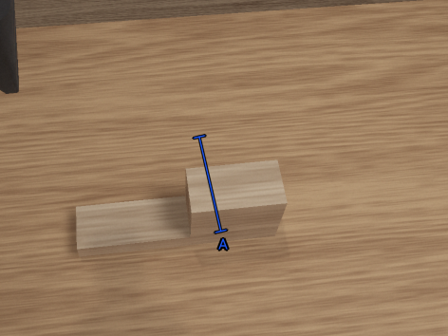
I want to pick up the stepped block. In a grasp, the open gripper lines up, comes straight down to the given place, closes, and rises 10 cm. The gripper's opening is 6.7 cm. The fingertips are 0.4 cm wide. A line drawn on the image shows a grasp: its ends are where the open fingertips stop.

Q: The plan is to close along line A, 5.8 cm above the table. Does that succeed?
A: No.
